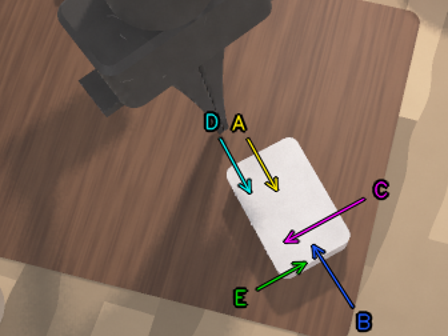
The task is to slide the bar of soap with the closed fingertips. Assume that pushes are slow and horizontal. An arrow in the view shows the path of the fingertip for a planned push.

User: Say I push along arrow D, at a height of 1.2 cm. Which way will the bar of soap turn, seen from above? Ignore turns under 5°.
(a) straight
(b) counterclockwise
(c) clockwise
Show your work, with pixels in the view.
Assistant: The push goes from (220, 138) to (249, 192).
In the view, it goes mostly down.
The center of mass is at (288, 208).
The push's line passes left of the center of mass.
Pushing down, left of the center of mass, turns it counterclockwise.
Answer: b
